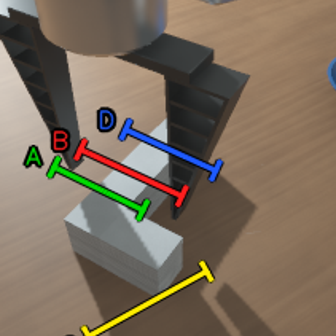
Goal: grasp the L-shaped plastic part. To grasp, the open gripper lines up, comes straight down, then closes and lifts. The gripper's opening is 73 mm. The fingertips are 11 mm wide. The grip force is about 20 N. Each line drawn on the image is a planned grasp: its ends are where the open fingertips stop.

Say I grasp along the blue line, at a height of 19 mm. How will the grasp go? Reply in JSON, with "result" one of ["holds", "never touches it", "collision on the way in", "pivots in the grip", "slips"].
{"result": "holds"}
